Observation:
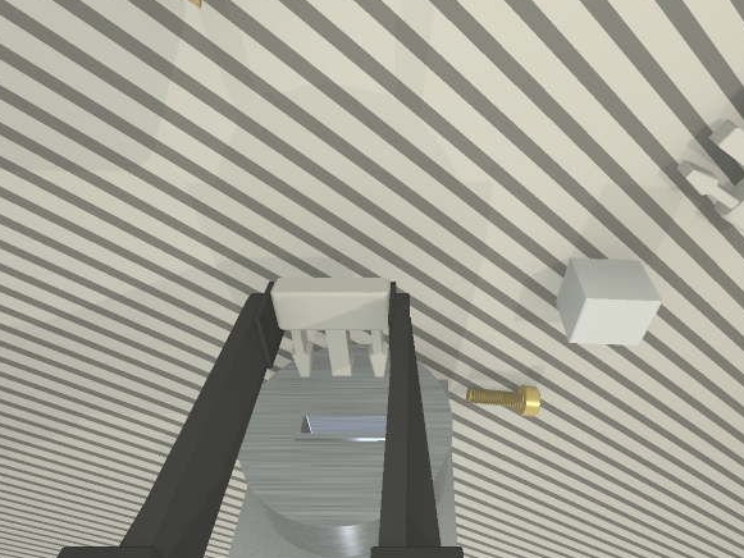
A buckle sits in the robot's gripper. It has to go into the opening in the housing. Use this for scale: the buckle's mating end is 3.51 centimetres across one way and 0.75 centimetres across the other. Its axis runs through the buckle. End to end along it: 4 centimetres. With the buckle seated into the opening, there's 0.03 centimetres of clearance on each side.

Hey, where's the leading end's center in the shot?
(343, 369)

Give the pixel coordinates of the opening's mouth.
(347, 424)

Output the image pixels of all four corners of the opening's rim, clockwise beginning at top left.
(303, 415), (392, 415), (391, 433), (300, 433)

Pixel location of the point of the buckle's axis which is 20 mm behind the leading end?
(337, 329)

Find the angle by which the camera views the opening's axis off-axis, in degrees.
34.9

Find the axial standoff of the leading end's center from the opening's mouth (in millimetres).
20.5

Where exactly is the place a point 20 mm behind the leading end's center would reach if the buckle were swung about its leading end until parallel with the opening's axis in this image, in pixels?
(336, 332)

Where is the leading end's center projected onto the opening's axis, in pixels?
(340, 392)

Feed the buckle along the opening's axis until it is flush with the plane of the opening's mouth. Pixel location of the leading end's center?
(349, 401)

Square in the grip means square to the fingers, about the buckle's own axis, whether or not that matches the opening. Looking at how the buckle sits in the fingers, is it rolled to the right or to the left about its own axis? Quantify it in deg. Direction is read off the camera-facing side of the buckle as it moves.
0.0°

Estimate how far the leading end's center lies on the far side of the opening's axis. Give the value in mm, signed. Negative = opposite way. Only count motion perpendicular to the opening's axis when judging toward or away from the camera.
10.7

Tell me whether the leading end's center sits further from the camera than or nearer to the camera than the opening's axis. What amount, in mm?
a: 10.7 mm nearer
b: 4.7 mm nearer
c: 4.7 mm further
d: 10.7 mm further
d

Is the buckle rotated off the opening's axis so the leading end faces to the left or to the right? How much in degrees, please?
1.3° left

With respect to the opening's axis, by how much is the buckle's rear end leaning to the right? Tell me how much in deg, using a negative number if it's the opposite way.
1.3

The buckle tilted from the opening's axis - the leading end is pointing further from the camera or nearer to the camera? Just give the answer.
Nearer

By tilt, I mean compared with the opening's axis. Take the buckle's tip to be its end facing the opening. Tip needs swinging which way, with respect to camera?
Away from the camera.
